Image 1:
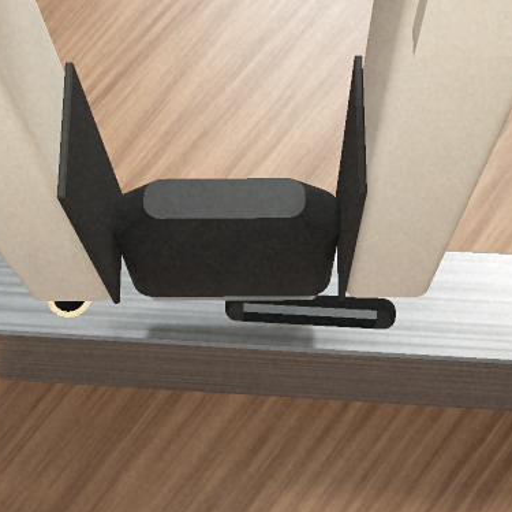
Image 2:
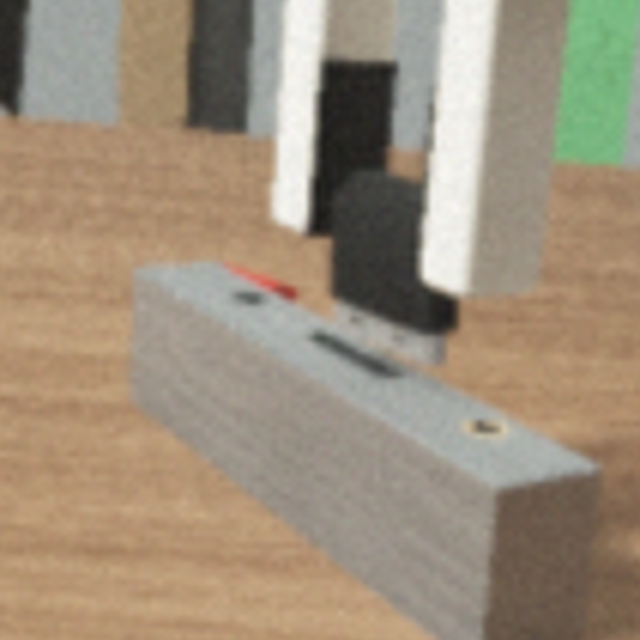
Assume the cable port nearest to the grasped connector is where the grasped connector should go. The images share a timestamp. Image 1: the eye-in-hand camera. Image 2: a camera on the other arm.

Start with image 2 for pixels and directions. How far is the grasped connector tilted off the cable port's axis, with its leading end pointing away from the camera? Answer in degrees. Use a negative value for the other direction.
0
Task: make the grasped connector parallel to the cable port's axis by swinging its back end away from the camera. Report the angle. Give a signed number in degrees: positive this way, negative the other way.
0
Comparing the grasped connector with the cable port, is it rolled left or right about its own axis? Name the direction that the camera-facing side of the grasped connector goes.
Right
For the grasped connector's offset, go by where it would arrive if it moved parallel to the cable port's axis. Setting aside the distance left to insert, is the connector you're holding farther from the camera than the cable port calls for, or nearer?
Nearer
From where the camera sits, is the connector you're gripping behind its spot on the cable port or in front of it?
In front
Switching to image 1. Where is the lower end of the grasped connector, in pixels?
(232, 286)
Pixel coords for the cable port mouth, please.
(310, 309)
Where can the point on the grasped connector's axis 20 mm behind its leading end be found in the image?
(228, 239)
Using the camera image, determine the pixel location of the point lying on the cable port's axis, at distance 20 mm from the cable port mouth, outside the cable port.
(315, 268)
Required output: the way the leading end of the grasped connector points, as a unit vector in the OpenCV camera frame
[0.02, 0.25, 0.97]
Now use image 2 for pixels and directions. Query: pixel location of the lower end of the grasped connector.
(388, 343)
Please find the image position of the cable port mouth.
(353, 355)
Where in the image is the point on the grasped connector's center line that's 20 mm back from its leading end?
(394, 248)
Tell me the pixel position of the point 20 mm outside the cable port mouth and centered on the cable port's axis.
(359, 264)
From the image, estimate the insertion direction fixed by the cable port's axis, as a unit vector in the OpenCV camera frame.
[-0.09, 0.96, 0.25]
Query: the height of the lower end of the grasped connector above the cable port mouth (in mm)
7.1 mm
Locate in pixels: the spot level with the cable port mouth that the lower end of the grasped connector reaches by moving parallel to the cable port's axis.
(386, 376)
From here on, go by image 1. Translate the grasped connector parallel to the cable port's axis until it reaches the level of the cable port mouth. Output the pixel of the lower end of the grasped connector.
(234, 300)
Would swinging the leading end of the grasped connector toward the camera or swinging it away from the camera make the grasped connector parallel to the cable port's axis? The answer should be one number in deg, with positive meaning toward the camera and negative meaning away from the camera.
-1
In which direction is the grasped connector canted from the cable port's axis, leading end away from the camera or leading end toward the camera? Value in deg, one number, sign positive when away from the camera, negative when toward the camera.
-1
